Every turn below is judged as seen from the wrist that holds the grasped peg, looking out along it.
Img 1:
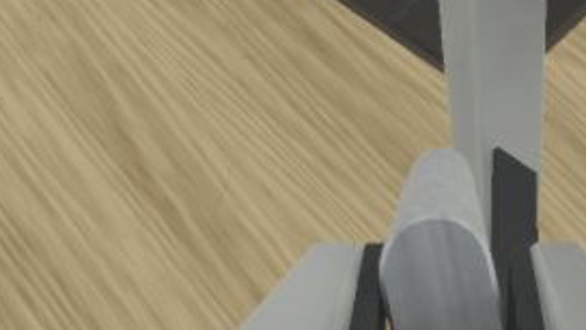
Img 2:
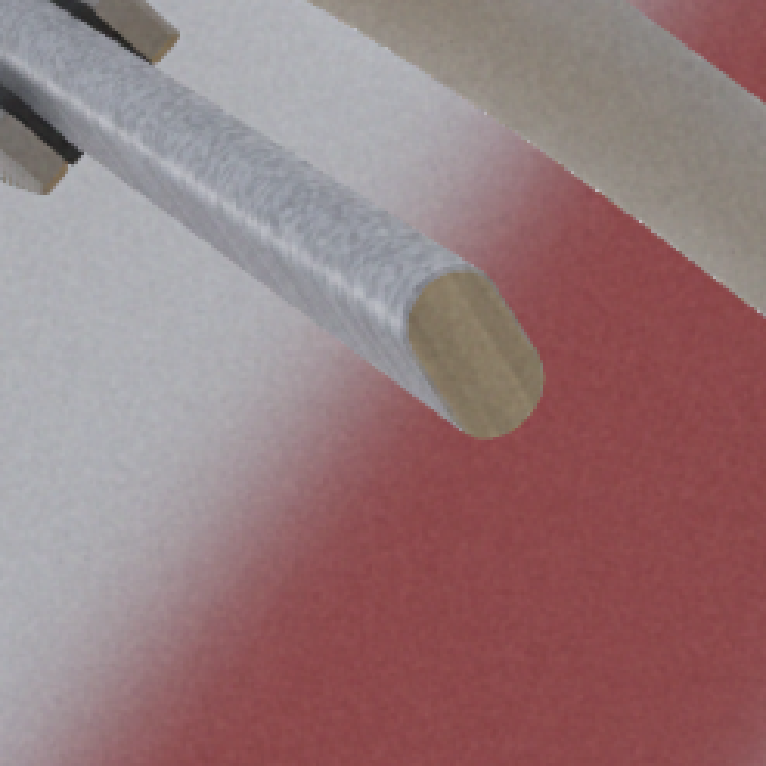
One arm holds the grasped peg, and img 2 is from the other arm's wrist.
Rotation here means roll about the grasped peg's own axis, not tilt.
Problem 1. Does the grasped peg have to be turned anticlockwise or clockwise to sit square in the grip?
clockwise
